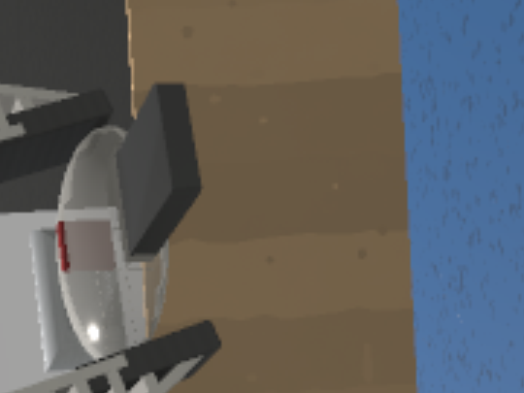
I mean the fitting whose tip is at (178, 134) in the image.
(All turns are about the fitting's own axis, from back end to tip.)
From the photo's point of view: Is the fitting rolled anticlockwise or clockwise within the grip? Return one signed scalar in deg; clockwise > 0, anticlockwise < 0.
17
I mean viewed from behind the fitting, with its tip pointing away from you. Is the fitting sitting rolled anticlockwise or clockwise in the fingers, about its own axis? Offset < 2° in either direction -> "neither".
anticlockwise
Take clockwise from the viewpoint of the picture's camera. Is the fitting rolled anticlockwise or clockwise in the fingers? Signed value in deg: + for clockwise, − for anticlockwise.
17
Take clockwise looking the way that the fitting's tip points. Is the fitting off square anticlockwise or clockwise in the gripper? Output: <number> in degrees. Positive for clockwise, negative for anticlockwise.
-17
